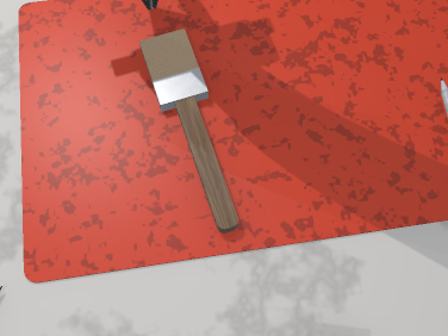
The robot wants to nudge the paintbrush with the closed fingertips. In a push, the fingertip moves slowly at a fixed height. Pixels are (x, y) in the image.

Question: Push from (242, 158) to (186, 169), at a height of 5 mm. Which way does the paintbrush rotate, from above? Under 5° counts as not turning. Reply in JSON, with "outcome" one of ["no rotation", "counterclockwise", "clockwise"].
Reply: {"outcome": "clockwise"}
